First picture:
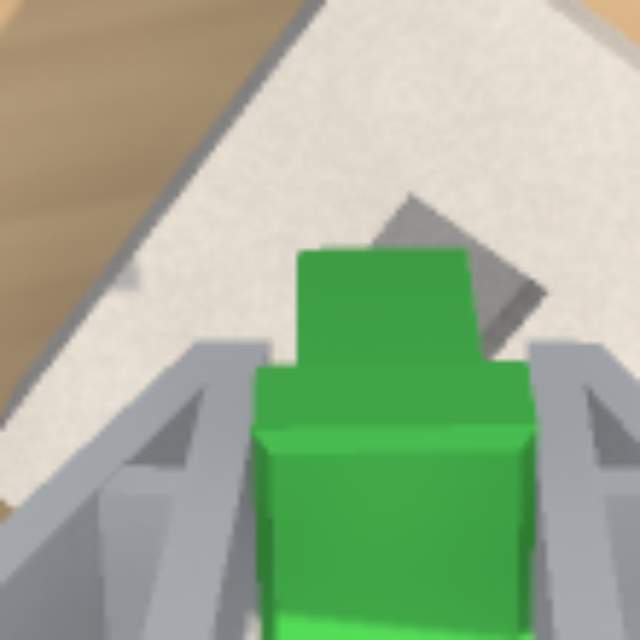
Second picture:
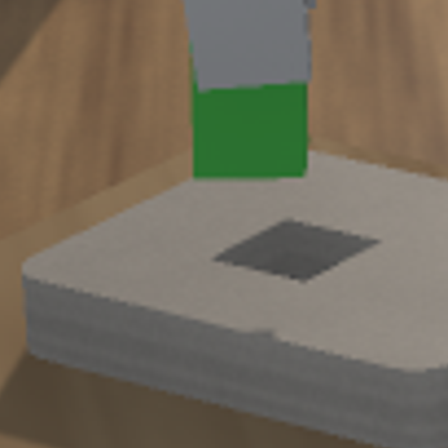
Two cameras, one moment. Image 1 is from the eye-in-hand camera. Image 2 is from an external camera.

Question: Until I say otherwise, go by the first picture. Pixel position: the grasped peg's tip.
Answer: (383, 323)
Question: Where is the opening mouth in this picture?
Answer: (427, 307)
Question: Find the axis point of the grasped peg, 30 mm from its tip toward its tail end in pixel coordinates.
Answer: (395, 553)
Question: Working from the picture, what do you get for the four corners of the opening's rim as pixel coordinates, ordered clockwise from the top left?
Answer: (411, 193), (549, 292), (443, 416), (306, 323)
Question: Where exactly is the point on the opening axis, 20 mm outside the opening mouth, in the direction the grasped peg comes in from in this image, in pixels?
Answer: (433, 428)
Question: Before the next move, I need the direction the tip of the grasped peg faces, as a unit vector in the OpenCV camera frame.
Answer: [-0.03, -0.48, 0.88]
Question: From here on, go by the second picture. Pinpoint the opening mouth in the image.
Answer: (295, 250)
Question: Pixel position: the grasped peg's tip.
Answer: (251, 160)
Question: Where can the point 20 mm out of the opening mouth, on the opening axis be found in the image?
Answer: (284, 67)
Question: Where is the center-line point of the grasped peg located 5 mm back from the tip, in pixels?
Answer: (250, 114)
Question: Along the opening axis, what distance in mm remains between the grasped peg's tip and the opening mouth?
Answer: 11.3 mm
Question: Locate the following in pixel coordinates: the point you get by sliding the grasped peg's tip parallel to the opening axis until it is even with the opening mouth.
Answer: (258, 263)
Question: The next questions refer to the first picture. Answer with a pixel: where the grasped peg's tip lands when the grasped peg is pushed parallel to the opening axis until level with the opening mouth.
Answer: (383, 261)
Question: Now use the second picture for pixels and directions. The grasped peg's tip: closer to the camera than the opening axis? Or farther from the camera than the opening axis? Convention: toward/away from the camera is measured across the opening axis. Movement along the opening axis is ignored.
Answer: closer
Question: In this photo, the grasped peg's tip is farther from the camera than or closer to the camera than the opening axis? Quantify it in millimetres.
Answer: closer, 3.1 mm
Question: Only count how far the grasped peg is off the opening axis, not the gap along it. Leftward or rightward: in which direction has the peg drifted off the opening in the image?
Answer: Leftward
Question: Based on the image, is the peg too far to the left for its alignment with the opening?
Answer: Yes
